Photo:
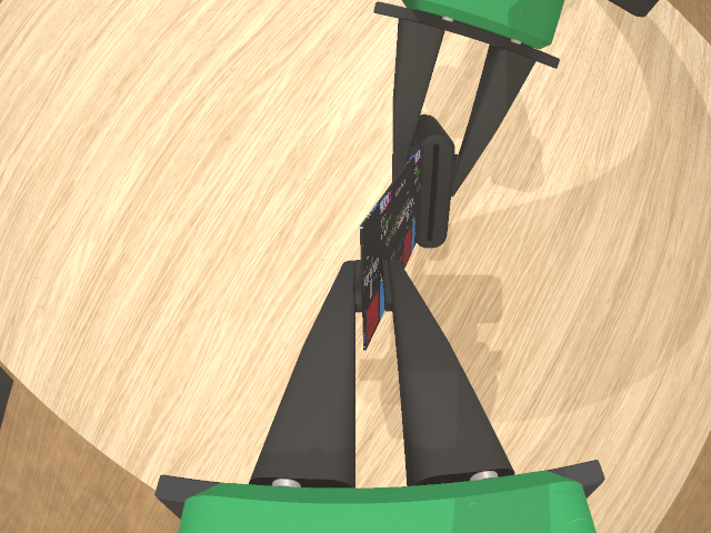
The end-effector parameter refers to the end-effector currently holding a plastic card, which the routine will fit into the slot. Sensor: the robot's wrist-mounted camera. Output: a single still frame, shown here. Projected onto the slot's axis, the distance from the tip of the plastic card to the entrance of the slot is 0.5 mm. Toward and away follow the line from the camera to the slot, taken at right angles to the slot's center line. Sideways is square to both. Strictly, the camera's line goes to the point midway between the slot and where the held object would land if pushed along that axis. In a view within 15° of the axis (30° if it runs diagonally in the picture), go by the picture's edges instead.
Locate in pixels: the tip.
x=419, y=195

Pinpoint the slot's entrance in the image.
x=433, y=196

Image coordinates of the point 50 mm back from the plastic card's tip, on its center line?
x=392, y=243

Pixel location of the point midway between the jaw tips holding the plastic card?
x=371, y=263

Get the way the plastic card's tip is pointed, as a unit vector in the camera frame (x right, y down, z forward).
[0.35, -0.54, 0.76]

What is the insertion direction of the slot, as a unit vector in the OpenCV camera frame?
[0.00, -0.58, 0.82]

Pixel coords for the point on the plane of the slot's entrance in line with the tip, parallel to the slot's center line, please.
x=418, y=195

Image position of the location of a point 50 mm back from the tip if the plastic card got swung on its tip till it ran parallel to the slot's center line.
x=435, y=247

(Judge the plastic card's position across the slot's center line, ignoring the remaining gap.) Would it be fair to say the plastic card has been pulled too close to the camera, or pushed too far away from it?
pulled

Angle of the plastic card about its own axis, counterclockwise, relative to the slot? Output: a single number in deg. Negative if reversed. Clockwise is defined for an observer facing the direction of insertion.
+1

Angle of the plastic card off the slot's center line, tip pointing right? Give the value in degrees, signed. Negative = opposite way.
+19

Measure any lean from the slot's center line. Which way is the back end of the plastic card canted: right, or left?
It's canted left.

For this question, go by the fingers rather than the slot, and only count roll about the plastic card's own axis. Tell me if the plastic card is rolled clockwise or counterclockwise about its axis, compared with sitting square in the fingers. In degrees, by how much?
0°
